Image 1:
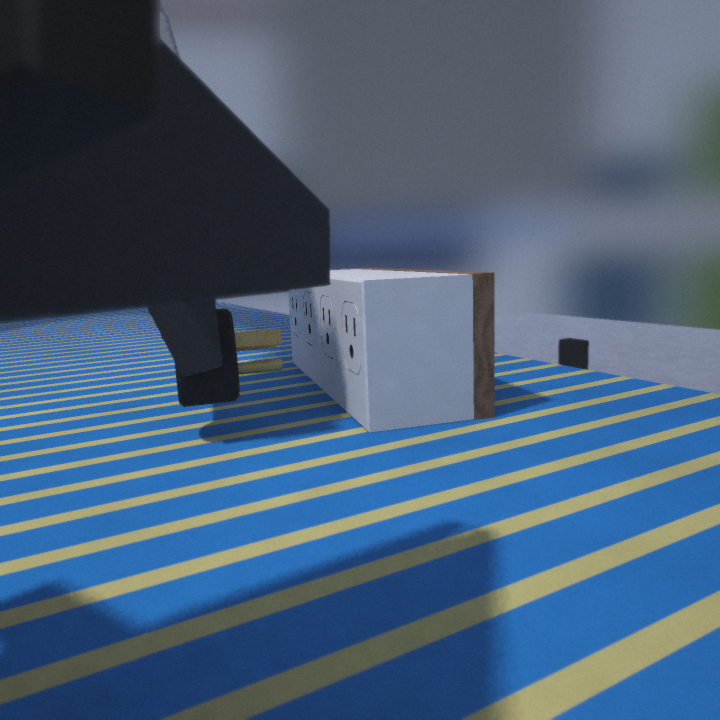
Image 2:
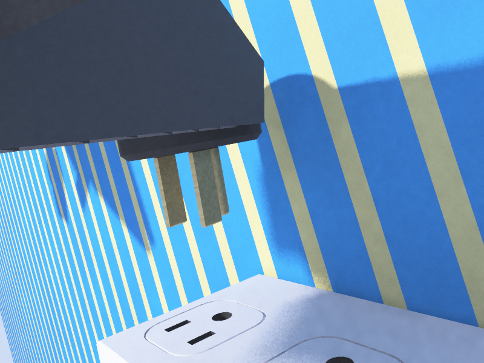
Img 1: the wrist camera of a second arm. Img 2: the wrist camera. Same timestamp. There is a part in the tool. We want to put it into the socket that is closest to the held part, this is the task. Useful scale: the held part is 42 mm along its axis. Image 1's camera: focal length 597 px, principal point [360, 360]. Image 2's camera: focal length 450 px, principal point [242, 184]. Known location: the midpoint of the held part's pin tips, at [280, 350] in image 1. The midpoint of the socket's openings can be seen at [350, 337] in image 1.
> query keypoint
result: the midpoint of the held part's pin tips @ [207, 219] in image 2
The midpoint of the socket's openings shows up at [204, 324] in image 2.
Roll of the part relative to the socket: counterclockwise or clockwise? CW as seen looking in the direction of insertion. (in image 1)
counterclockwise
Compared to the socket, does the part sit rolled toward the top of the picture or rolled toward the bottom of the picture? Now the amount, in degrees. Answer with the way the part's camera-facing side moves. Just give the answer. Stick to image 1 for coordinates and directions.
14.6° up
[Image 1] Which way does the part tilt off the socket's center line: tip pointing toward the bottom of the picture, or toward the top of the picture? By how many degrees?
0.3° up
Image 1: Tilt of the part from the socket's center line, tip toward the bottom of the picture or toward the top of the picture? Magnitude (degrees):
0.3° up
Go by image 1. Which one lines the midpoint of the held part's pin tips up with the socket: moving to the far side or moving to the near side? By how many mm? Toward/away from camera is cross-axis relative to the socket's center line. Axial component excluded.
5.4 mm to the near side
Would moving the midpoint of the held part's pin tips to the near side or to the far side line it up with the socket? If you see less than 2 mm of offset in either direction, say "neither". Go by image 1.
near side
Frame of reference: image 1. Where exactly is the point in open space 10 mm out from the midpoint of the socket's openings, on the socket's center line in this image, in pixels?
[327, 339]
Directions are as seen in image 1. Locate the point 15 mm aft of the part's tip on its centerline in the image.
[243, 353]
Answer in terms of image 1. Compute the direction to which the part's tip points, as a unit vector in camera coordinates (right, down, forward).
[0.96, -0.09, 0.28]
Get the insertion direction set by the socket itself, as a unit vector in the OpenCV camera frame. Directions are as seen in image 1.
[0.96, -0.09, 0.27]
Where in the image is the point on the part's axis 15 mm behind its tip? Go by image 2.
[197, 164]
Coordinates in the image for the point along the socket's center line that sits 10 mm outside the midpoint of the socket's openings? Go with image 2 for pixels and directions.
[198, 290]
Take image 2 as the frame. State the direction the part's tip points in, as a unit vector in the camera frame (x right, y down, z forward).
[0.17, 0.98, 0.11]
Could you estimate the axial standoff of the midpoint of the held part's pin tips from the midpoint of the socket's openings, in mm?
29.3
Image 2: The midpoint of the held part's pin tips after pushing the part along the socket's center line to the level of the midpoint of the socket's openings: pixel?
[225, 323]
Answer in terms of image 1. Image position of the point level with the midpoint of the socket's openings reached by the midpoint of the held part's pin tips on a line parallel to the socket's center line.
[348, 344]
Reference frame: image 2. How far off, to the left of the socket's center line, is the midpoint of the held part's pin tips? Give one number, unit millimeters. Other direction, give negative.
-5.7
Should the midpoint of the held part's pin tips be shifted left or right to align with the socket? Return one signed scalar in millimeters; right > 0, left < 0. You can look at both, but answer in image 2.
-5.7
